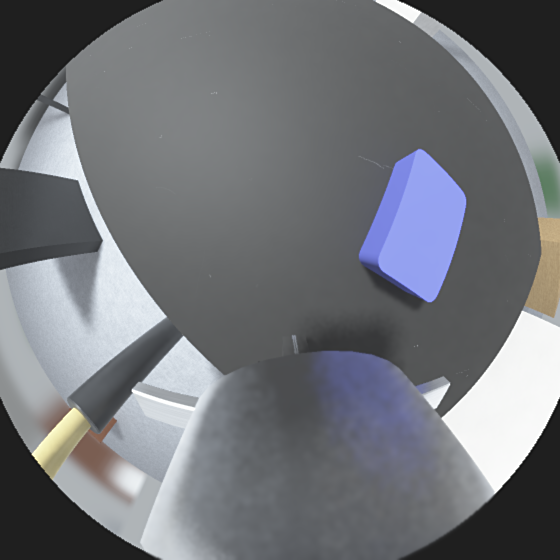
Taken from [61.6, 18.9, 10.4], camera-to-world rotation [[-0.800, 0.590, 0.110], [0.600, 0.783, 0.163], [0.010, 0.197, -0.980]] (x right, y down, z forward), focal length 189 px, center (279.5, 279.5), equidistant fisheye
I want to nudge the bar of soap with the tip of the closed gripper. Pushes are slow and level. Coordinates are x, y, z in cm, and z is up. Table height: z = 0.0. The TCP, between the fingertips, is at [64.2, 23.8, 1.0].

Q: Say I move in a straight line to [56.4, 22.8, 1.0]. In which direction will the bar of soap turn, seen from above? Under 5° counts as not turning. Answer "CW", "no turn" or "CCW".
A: no turn

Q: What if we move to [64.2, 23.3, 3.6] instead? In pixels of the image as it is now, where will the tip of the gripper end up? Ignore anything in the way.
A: [291, 364]

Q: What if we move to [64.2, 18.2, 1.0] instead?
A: [228, 263]

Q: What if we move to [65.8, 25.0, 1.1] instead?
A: [283, 369]

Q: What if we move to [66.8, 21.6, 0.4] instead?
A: [234, 333]

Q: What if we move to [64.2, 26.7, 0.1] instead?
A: [316, 364]
